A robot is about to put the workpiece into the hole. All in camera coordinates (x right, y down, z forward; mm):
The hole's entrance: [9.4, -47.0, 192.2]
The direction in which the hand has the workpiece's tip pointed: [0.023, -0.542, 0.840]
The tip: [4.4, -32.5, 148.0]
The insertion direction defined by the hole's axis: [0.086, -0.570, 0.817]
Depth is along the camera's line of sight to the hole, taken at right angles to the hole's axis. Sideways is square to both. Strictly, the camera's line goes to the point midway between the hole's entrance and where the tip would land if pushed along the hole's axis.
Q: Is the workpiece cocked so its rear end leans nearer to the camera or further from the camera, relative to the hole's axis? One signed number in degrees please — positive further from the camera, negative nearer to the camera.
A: -2.4

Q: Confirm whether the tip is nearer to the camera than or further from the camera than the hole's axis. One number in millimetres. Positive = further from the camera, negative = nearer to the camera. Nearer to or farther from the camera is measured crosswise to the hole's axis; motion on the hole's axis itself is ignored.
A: -13.2

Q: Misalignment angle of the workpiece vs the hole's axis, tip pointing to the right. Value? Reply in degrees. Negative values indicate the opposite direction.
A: -3.4

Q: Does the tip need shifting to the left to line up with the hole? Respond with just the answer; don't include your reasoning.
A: No
